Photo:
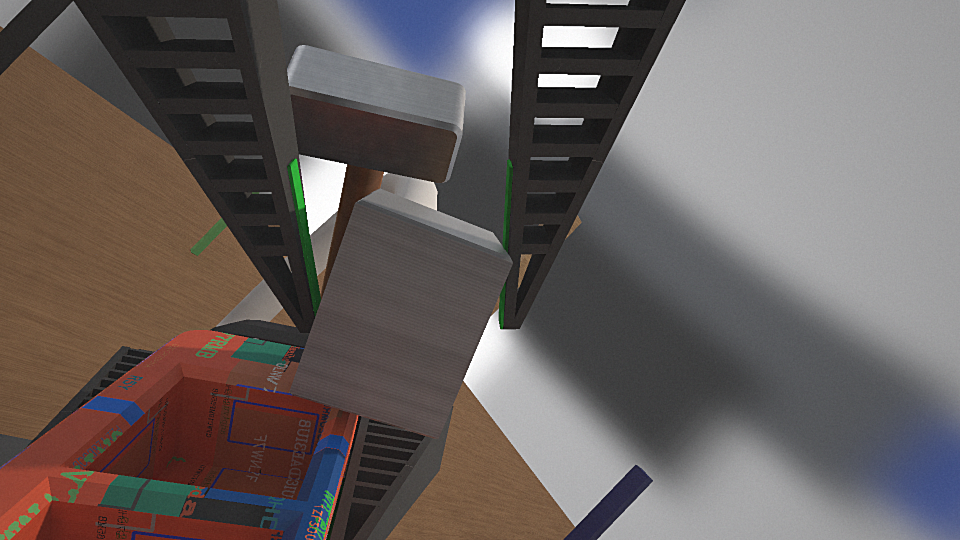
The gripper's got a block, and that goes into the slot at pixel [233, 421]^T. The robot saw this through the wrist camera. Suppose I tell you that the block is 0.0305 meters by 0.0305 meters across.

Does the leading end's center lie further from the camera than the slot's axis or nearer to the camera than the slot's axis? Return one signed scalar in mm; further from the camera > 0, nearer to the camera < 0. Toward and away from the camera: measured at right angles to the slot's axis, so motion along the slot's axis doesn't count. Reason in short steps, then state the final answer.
Leading end at (374, 383), slot at (233, 421)
Gap along the axis ≈ 3.7 mm
Pushed straight in, it lands at (370, 398)
Its miss has a component of 36.8 px further from the camera
Scale that way ≈ 2.64 px/mm
Offset = 36.8 / 2.64 = 13.9 mm
Answer: +13.9

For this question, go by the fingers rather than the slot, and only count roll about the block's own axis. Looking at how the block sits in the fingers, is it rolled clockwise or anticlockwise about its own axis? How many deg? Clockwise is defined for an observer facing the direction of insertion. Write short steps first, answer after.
Across its leading end, its midline runs from (311, 363) to (434, 402)
Square in the fingers, that would run from (311, 363) to (434, 403)
So it's rolled about 1° anticlockwise
Answer: anticlockwise, 1 degree

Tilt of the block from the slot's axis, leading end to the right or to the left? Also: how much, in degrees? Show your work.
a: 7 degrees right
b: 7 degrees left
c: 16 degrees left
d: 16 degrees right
Leading end at (374, 383)
30 mm back along its center line: (420, 263)
If it were straight, that would be at (402, 258)
The difference has a component of 18.1 px to the right
At about 4.67 px/mm, that's 18.1 / 4.67 = 3.9 mm
Its tail end leans asin(3.9 / 30) = 7° that way, so its leading end points to the left
Answer: b

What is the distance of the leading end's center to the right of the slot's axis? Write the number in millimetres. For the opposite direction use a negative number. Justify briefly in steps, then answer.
Leading end at (374, 383), slot at (233, 421)
Gap along the axis ≈ 3.7 mm
Pushed straight in, it lands at (370, 398)
Its miss has a component of 129.4 px to the right
Scale that way ≈ 5.04 px/mm
Offset = 129.4 / 5.04 = 25.7 mm
Answer: +25.7

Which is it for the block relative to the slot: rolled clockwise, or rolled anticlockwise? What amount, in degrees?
clockwise, 1 degree

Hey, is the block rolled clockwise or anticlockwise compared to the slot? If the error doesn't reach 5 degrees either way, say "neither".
neither

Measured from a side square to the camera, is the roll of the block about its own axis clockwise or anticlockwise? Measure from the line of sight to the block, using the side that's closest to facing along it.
anticlockwise

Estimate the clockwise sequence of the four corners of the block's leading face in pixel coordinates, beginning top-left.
(325, 339), (434, 375), (433, 438), (292, 395)

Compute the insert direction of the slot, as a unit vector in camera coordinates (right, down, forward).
[-0.25, 0.94, 0.21]

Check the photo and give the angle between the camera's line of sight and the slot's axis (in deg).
57 degrees

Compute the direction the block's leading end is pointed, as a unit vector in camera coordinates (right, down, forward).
[-0.37, 0.91, 0.19]
